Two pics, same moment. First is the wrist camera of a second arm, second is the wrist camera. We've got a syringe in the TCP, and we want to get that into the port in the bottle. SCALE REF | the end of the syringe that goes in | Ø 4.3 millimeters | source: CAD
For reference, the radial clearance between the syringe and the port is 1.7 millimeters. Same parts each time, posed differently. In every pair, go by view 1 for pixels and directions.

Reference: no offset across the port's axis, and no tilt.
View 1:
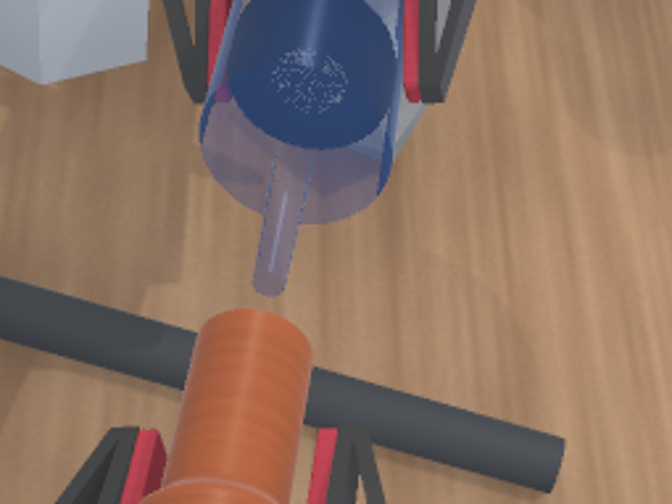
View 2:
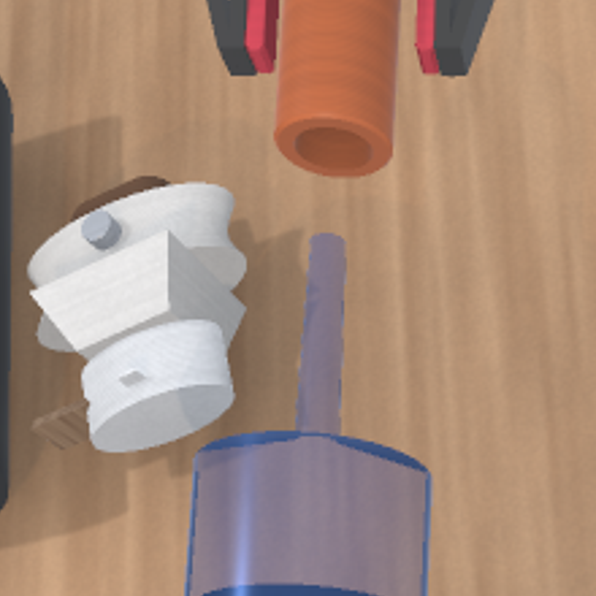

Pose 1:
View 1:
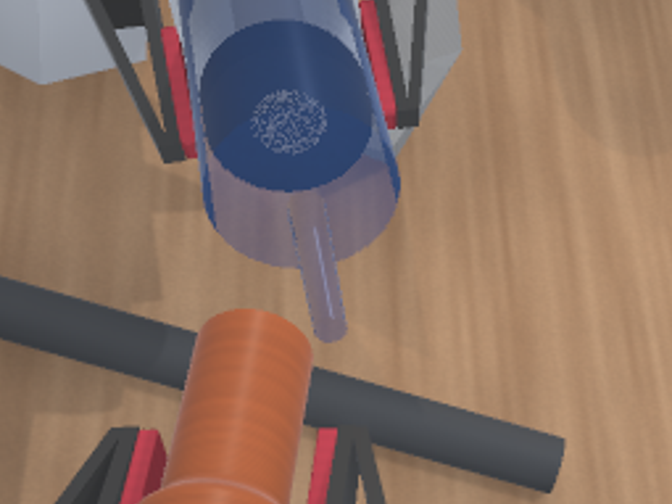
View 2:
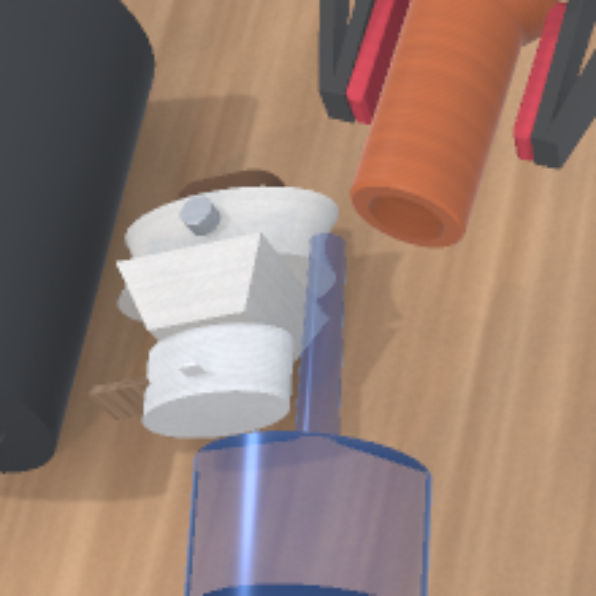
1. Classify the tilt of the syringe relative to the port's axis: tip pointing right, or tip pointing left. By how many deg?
Right, 13°

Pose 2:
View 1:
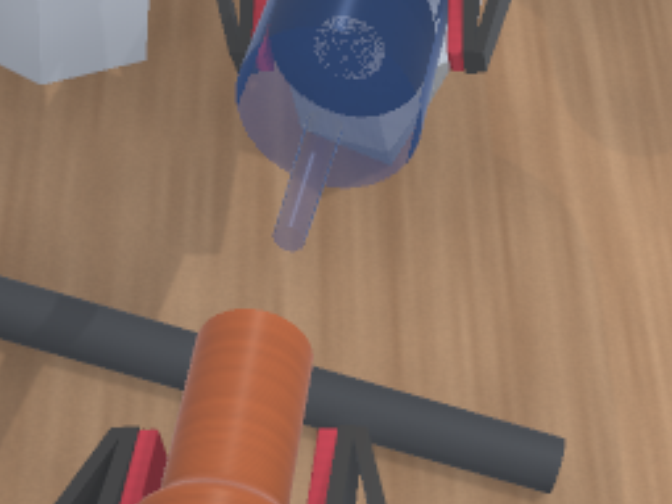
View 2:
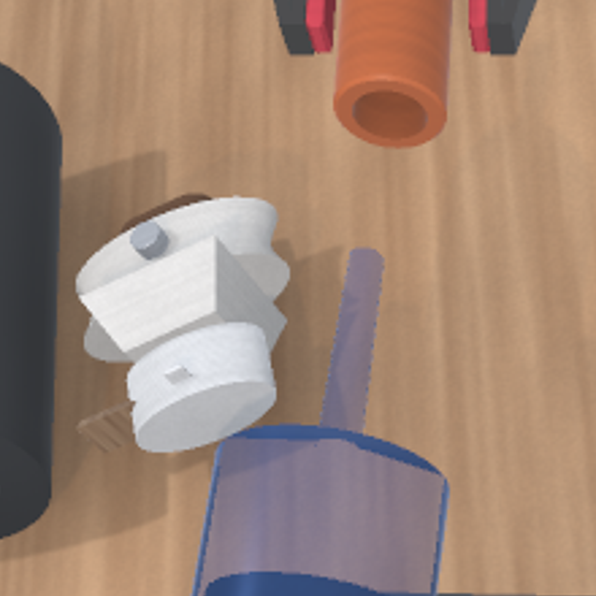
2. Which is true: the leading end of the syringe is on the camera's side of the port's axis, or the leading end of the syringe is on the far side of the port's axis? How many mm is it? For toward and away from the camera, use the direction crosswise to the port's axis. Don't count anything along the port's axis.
Camera's side, 0.8 mm
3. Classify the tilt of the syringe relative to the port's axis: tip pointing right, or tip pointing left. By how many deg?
Left, 4°

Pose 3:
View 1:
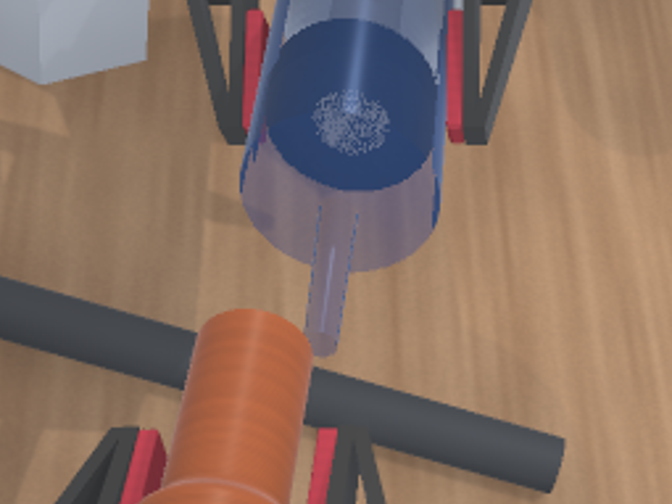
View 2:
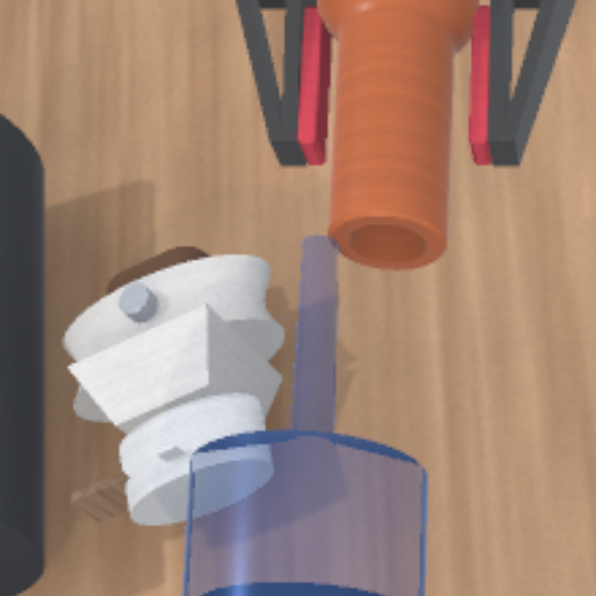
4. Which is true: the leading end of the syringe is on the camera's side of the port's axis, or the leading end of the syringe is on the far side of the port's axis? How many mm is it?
Camera's side, 2.3 mm
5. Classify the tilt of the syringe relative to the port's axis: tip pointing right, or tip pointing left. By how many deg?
Right, 1°

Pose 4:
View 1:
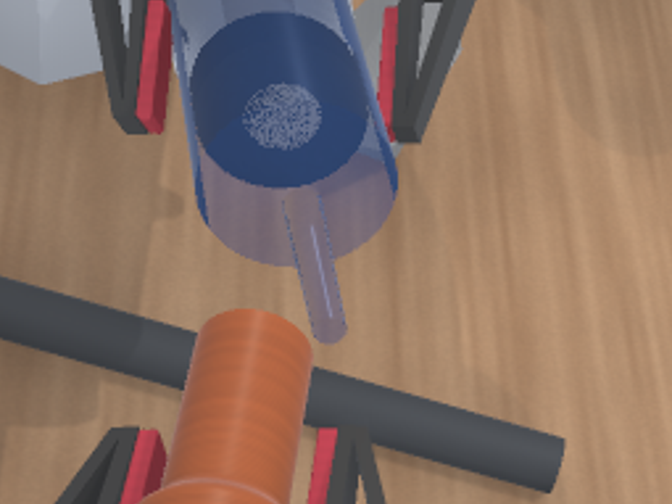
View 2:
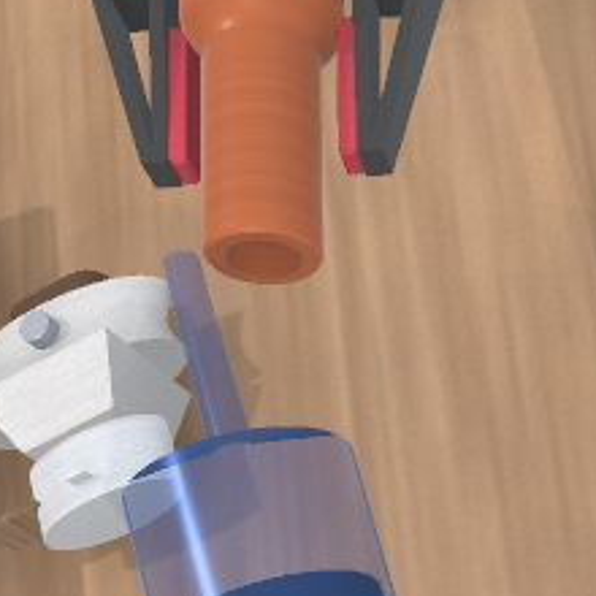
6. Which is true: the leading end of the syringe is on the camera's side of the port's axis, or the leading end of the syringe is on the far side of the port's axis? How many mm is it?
Camera's side, 4.0 mm
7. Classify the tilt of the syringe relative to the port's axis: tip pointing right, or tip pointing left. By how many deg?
Right, 14°

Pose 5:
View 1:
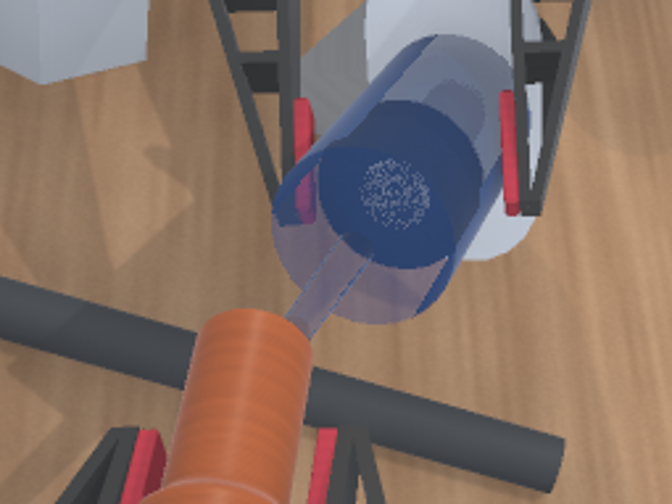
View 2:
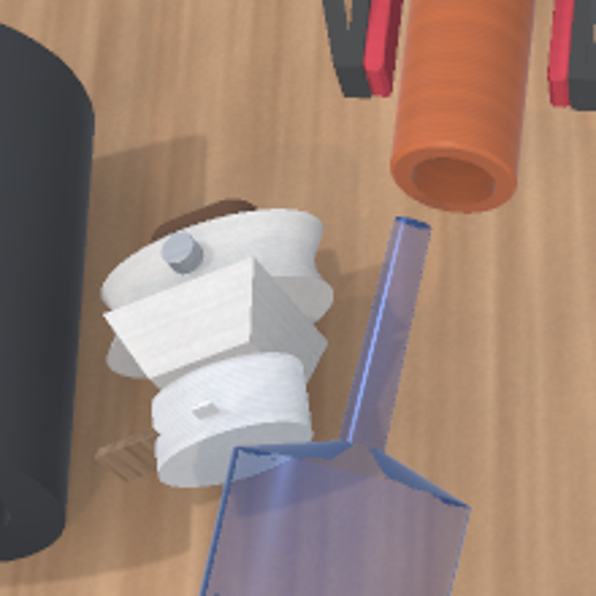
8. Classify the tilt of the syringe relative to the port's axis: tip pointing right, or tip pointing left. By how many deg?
Left, 14°
